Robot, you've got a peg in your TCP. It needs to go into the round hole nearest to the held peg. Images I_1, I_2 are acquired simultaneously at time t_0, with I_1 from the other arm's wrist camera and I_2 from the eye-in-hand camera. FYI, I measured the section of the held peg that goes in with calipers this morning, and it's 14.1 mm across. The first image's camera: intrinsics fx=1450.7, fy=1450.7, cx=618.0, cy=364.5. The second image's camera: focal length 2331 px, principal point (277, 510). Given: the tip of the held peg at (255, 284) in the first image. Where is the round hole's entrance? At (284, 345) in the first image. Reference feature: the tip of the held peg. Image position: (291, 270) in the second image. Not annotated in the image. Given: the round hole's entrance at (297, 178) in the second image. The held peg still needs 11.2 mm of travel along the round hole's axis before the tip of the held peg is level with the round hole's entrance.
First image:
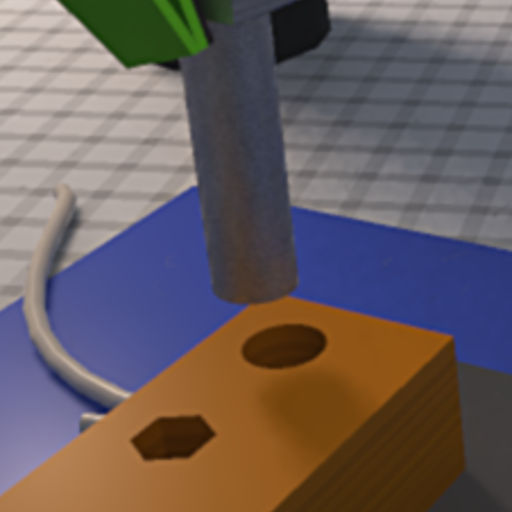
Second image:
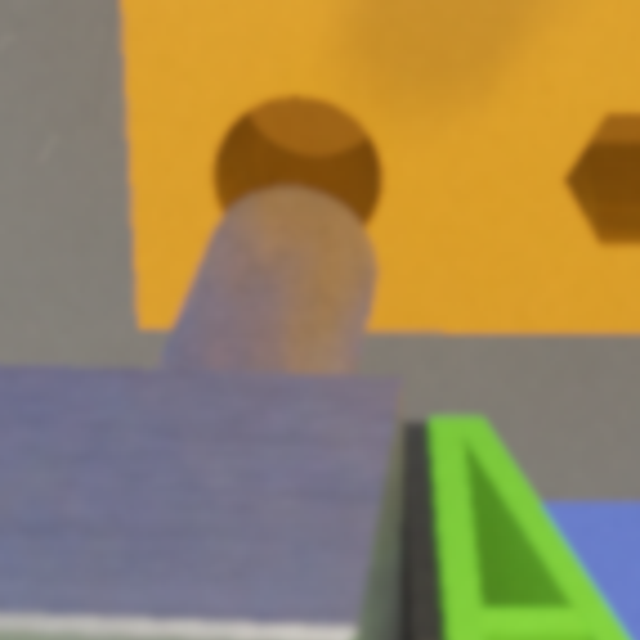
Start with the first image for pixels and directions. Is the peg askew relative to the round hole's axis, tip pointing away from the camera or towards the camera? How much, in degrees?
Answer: towards, 2 degrees
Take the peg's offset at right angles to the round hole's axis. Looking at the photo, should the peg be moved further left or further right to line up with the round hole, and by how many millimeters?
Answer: Further right, 3.0 mm
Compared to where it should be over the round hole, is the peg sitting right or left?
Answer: left
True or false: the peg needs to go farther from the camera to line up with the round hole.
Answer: False
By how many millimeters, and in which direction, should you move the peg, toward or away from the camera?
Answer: 2.4 mm toward the camera
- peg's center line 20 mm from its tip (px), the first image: (241, 173)
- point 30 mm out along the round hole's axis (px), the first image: (258, 186)
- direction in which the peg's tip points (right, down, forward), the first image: [-0.02, 0.86, 0.51]
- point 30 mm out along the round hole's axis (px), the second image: (270, 317)
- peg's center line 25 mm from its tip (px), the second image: (250, 397)
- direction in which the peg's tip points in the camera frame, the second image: [0.12, -0.45, 0.88]
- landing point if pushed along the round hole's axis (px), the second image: (300, 221)
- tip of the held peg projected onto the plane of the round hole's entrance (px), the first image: (265, 341)
